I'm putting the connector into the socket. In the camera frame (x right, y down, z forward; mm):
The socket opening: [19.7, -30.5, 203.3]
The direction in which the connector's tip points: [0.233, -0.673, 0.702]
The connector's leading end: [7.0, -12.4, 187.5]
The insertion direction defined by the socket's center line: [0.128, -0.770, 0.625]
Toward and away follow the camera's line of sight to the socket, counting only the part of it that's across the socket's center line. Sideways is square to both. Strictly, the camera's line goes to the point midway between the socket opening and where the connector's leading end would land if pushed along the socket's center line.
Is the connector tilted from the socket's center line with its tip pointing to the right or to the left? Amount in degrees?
6° right
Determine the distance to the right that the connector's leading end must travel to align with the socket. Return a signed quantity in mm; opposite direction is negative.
+10
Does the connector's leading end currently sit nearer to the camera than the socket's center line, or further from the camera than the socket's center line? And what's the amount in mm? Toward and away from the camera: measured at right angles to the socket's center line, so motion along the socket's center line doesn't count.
1 mm nearer
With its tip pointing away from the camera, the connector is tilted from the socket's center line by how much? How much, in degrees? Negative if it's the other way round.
+7
